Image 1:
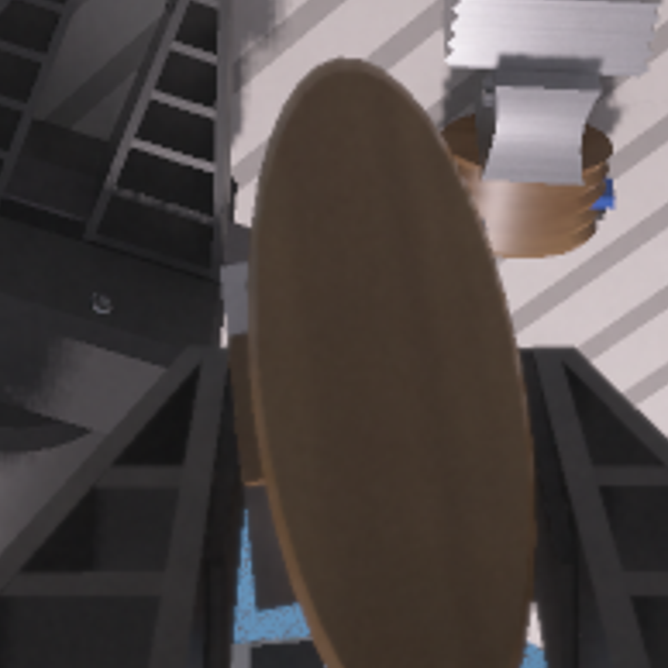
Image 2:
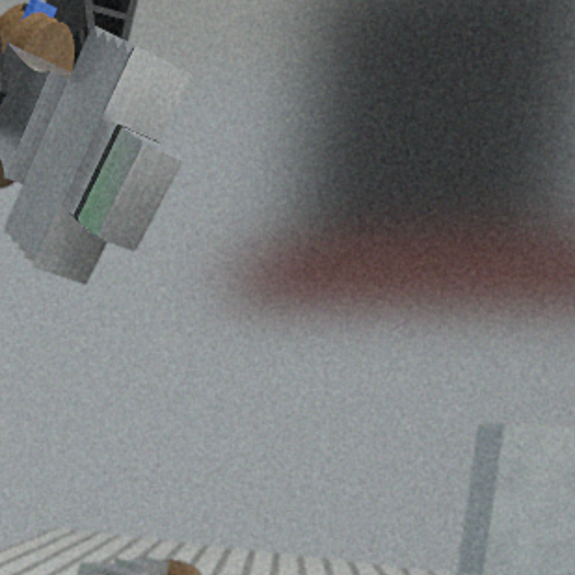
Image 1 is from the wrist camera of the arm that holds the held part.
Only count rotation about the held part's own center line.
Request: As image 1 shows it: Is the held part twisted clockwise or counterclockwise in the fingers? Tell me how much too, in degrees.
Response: counterclockwise, 9.4°

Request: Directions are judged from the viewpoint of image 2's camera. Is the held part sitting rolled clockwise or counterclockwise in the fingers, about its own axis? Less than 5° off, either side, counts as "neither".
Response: clockwise

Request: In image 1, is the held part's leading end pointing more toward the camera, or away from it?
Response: away
